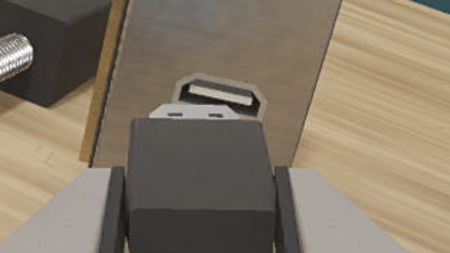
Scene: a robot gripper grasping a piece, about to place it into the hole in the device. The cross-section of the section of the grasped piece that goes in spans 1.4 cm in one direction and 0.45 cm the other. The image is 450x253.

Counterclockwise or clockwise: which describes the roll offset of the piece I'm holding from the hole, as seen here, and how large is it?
Counterclockwise, 11°.
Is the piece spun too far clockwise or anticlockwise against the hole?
anticlockwise
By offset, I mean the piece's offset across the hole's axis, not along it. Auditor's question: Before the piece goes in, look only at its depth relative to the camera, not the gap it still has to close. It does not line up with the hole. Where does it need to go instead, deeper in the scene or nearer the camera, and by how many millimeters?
Deeper in the scene, 5.1 mm
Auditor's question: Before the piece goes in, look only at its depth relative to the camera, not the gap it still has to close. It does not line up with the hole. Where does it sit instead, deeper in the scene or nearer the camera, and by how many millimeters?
Nearer the camera, 5.1 mm
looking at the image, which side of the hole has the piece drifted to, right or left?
left
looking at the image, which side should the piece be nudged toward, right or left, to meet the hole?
right
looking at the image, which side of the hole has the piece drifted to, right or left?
left
